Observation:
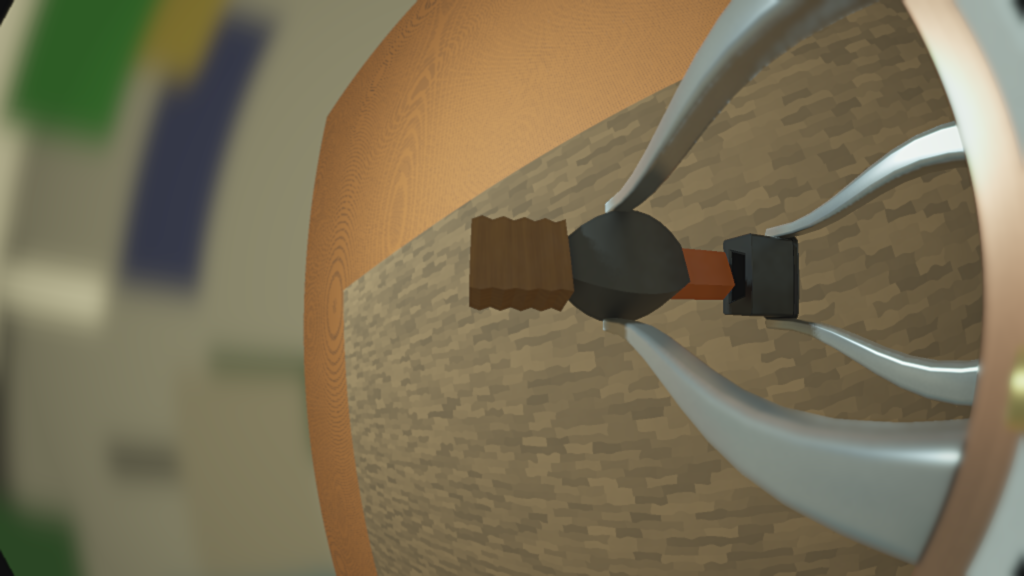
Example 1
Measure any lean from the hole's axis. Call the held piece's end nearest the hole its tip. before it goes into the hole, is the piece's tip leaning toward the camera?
no

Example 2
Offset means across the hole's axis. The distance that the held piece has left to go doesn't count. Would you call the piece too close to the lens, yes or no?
No

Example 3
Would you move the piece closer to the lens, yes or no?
Yes

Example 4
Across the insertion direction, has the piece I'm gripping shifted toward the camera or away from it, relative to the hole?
It has shifted away from the camera.

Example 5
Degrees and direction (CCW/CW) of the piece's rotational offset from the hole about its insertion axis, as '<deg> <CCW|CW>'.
23 CCW

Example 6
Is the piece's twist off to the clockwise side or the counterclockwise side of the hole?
counterclockwise
